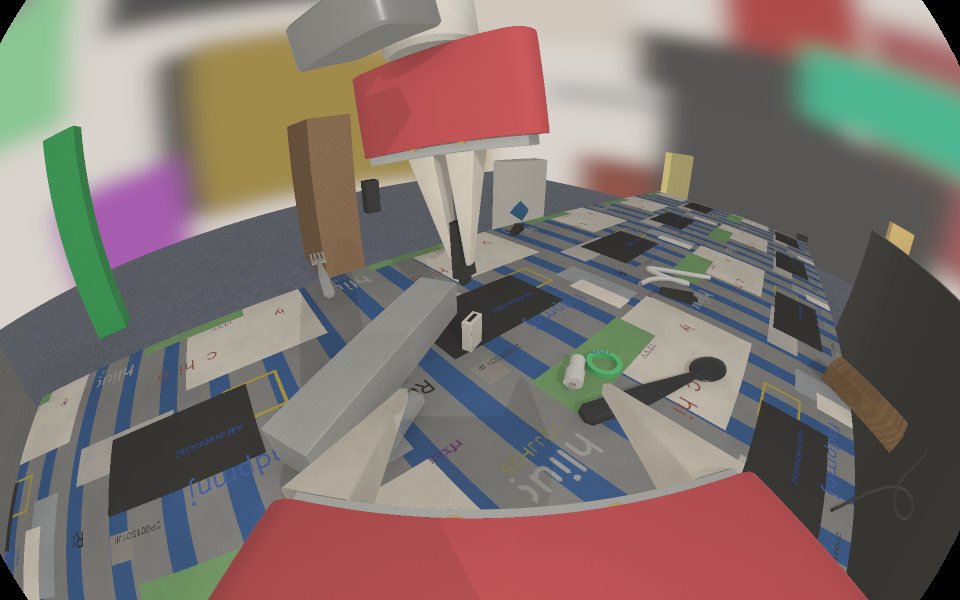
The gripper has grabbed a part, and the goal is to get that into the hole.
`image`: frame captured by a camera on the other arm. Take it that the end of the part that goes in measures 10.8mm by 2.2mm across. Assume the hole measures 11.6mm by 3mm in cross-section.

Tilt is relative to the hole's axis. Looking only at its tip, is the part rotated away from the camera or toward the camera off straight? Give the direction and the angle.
Toward the camera, 3°
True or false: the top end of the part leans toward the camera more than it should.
False
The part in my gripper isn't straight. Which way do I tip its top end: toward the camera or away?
Toward the camera.
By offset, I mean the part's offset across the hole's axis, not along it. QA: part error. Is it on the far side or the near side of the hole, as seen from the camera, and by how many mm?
Far side, 2.1 mm
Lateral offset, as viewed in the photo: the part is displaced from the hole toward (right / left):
Left
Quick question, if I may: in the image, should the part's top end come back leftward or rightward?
It should come back 7° rightward.
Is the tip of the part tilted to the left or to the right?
The tip is tilted to the right.
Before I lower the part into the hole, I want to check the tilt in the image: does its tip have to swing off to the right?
No
